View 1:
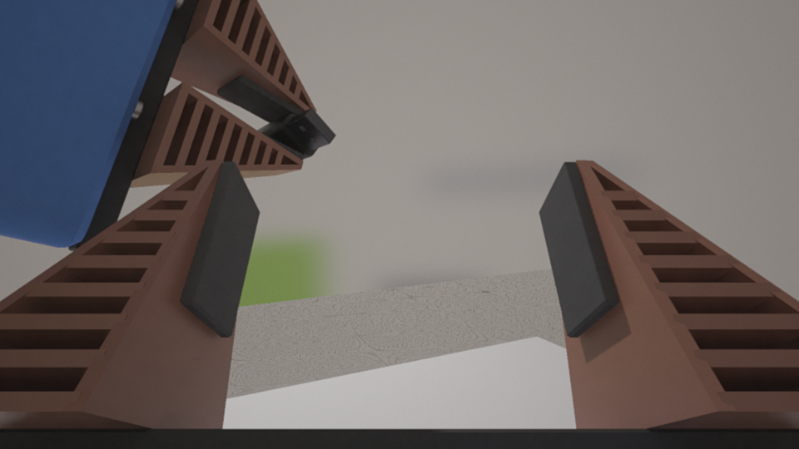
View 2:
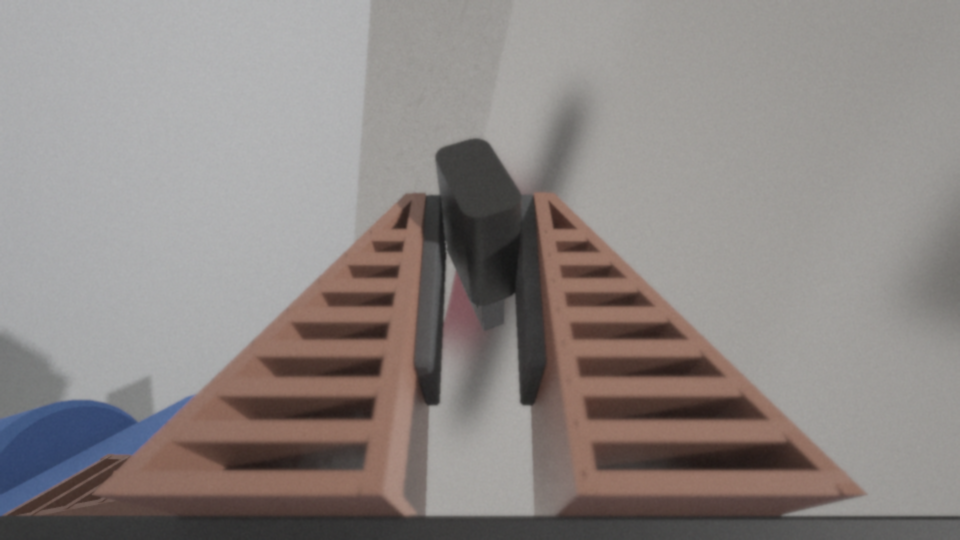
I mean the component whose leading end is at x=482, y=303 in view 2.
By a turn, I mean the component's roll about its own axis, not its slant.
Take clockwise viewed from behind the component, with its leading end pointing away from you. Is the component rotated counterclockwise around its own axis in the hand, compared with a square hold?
Yes
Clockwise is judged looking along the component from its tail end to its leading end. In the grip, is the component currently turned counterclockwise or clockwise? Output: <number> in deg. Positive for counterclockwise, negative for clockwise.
22
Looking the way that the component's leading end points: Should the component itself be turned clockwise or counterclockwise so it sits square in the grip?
Clockwise
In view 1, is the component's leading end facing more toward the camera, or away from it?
Toward
